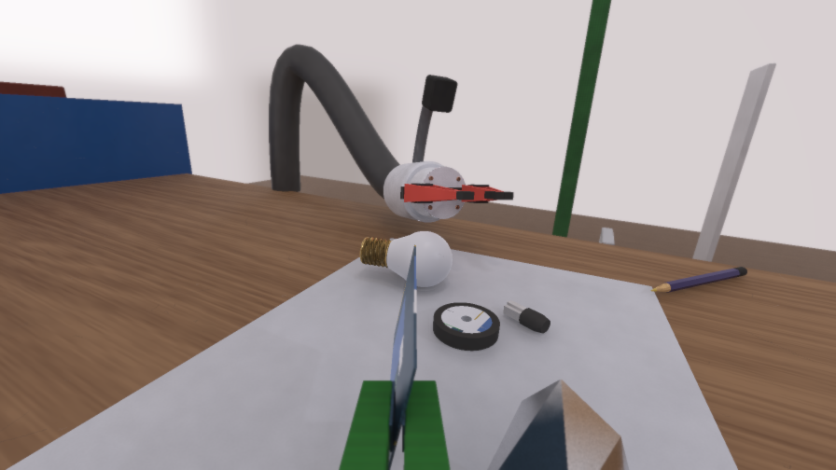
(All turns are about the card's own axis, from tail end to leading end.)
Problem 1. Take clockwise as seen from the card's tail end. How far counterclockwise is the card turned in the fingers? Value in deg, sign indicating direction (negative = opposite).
-11
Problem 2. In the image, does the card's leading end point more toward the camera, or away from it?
Away
